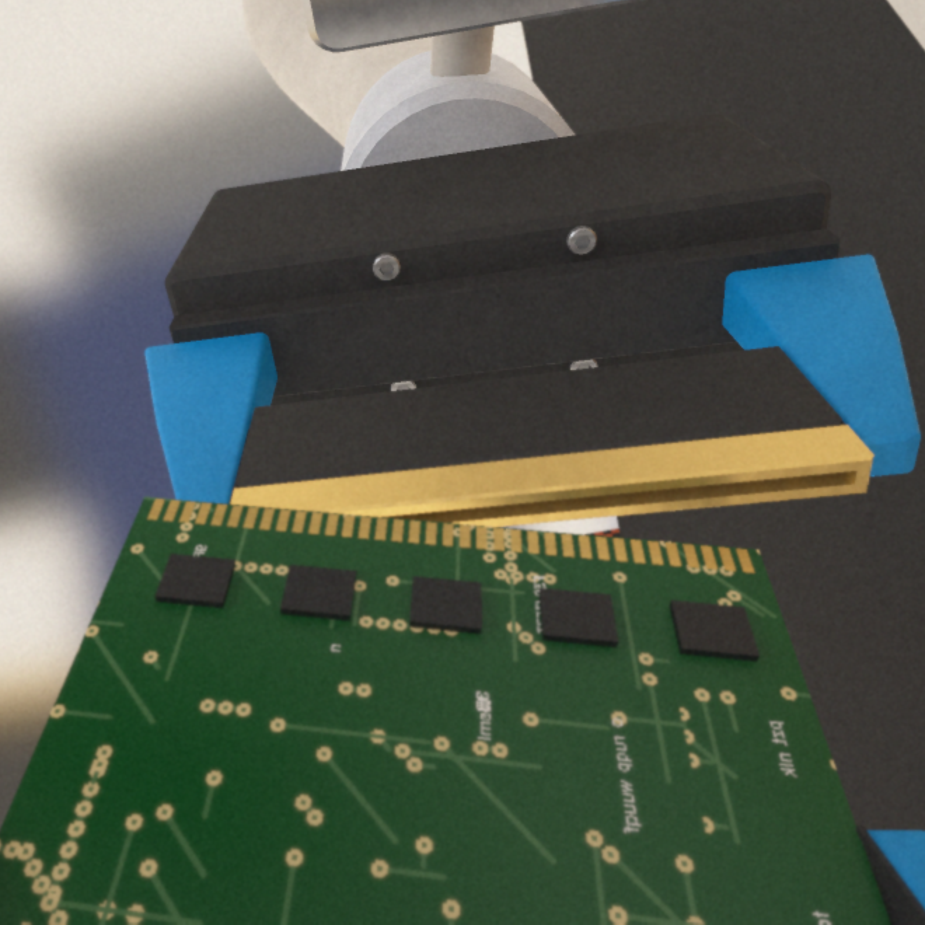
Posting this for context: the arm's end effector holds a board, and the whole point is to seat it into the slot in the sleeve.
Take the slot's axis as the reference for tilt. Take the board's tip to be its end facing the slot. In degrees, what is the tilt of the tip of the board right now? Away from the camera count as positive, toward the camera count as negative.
-5.9°
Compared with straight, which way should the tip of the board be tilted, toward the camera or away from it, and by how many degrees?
Away from the camera, 5.9°
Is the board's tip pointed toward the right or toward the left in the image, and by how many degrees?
Toward the right, 5.8°
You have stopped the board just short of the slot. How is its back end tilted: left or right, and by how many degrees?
Left, 5.8°
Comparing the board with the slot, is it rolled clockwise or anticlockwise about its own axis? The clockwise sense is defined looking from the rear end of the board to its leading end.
clockwise
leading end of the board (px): [439, 525]
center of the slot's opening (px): [535, 508]
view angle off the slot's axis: 38.6°
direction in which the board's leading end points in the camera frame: [0.13, -0.62, 0.77]
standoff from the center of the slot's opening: 3.0 mm
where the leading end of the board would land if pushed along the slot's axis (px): [437, 510]
